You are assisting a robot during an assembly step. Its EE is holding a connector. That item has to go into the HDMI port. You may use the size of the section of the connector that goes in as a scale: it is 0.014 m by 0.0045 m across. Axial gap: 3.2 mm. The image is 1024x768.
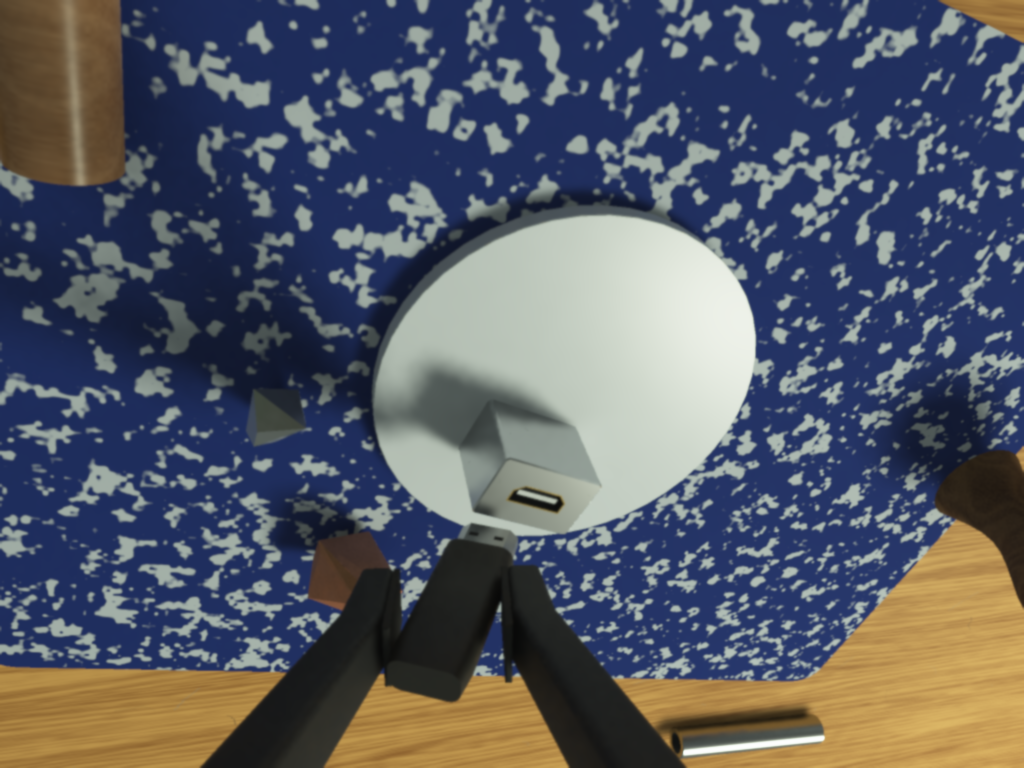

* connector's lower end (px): x=490, y=533
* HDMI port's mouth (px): x=538, y=499
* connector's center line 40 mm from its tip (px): x=435, y=654
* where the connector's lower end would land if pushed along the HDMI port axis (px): x=488, y=523
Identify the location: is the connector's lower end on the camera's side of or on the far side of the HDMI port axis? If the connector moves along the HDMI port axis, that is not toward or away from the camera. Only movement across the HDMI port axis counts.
far side
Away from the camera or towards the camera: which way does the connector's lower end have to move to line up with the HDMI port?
towards
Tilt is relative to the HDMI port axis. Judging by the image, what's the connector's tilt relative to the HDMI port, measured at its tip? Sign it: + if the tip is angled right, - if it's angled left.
23°
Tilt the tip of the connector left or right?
Left
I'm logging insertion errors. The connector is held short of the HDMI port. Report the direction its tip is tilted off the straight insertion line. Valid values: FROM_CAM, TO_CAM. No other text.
FROM_CAM
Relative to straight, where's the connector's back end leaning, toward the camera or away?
It's leaning toward the camera.
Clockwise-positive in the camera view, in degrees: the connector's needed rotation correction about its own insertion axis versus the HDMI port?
27°
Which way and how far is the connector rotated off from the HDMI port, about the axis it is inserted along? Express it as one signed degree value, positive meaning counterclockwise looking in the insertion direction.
+27°
